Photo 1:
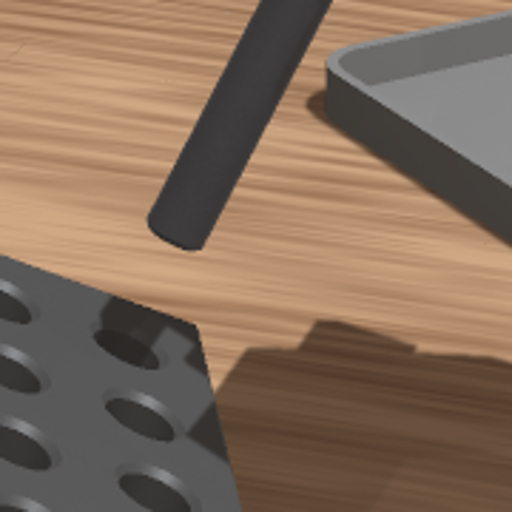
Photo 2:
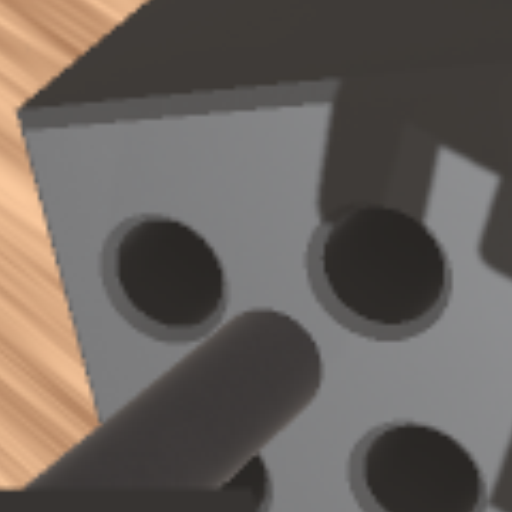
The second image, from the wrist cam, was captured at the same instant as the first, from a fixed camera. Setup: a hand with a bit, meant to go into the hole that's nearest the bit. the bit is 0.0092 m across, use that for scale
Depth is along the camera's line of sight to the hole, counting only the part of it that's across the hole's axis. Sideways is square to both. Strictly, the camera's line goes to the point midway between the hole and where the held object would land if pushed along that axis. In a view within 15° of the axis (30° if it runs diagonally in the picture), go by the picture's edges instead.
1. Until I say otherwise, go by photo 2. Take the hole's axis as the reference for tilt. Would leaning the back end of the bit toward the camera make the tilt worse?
Yes
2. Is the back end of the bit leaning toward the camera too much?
Yes
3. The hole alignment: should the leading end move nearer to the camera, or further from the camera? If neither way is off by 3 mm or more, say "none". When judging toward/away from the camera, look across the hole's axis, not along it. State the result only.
none
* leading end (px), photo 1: (171, 239)
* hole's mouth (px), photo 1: (129, 344)
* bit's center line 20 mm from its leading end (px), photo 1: (235, 117)
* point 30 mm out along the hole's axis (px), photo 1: (214, 170)
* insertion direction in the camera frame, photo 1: [-0.40, 0.87, 0.29]
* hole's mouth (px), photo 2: (377, 272)
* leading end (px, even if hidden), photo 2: (270, 361)
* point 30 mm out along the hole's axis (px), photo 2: (208, 458)
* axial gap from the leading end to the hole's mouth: 17.3 mm
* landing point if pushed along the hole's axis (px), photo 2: (364, 259)
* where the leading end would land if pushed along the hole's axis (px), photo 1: (122, 338)
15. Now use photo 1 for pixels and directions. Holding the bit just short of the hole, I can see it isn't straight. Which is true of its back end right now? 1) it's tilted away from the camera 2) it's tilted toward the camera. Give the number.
1
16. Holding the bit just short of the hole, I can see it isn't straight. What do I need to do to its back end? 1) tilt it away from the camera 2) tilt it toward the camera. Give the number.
2
